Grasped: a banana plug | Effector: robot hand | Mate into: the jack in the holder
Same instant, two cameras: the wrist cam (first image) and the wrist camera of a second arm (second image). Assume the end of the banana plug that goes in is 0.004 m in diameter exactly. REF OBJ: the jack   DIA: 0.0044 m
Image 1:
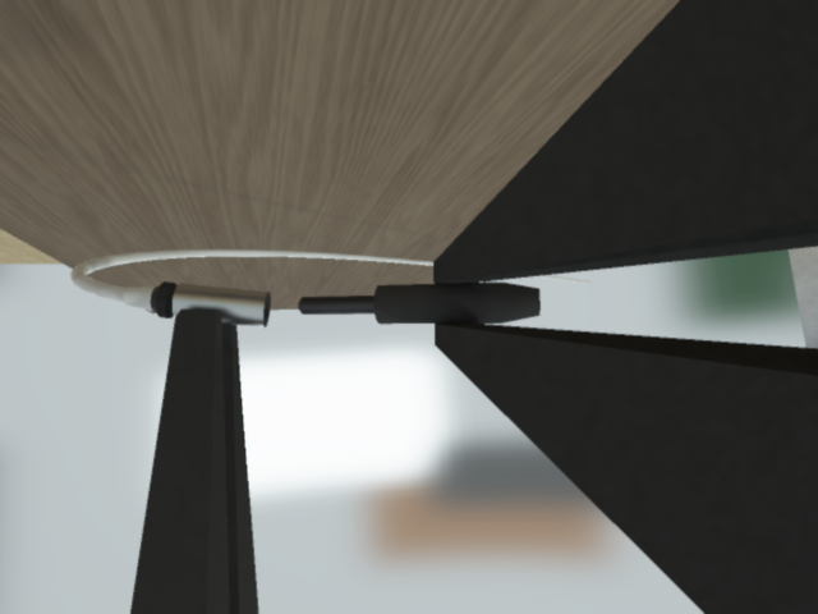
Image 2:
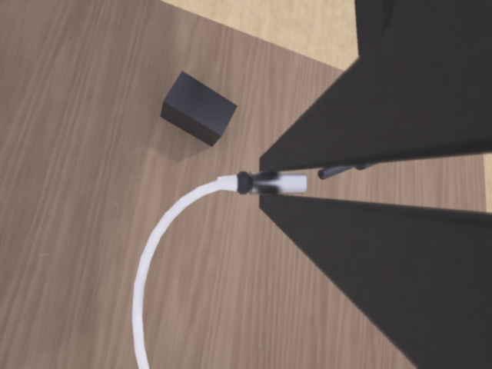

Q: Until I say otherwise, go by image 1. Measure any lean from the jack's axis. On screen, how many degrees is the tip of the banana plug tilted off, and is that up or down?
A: 6°, down

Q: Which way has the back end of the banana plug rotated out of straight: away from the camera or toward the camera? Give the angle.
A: Toward the camera, 20°

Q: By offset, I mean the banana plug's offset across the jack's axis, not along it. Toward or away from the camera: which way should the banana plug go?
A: Away from the camera

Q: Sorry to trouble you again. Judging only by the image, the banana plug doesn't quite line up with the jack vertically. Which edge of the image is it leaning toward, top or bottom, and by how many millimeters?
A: Top, 1.6 mm
